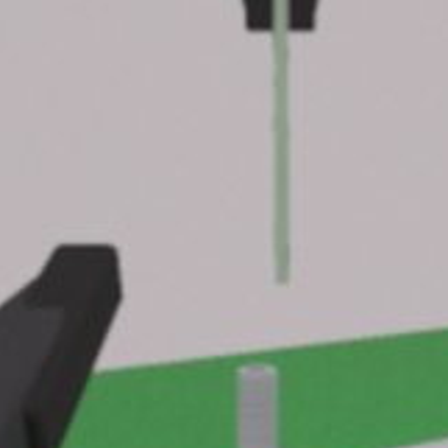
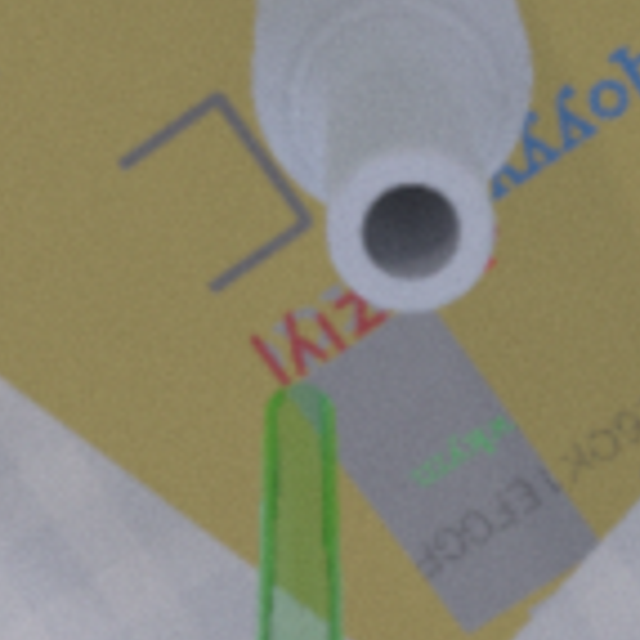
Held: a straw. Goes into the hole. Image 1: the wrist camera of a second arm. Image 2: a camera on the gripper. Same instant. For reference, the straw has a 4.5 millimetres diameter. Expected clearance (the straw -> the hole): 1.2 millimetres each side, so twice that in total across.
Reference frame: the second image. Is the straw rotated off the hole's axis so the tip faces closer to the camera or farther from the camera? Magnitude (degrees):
0°
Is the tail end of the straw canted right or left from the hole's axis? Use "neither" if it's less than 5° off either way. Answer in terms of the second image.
neither
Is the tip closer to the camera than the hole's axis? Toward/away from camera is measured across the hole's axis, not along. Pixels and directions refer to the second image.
No
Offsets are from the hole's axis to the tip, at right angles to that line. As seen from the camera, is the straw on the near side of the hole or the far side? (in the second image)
far
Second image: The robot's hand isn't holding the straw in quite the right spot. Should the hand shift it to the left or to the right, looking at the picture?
It should shift it to the right.
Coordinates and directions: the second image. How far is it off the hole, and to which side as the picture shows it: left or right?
7.9 mm to the left
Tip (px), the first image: (282, 283)
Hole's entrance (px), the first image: (256, 369)
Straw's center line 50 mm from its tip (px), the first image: (281, 116)
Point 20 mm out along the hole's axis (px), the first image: (256, 300)
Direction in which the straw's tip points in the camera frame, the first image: [0.01, 1.00, -0.01]
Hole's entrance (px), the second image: (411, 232)
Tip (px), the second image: (299, 417)
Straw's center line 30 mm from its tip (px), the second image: (299, 598)
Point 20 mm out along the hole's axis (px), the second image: (421, 316)
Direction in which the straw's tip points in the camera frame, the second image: [0.00, -0.40, 0.92]
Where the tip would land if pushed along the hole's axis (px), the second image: (299, 305)
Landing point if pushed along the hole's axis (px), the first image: (282, 365)
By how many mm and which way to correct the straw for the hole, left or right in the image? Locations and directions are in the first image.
7.7 mm left
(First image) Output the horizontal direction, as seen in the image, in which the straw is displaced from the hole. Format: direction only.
right
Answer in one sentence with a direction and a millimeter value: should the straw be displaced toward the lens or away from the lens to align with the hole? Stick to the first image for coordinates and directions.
It should be displaced 4.9 mm toward the lens.
